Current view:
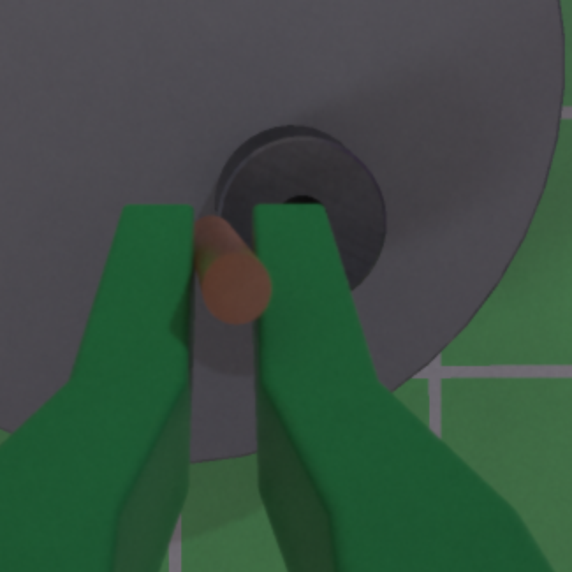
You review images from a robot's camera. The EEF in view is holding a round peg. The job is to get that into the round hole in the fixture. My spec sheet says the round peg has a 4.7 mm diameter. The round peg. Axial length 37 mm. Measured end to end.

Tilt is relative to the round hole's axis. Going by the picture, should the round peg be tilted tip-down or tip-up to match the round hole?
tip-up

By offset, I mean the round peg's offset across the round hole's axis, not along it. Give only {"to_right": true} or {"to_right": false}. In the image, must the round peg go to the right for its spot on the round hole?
{"to_right": true}

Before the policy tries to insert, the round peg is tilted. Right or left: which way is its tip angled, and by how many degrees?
Left, 2 degrees
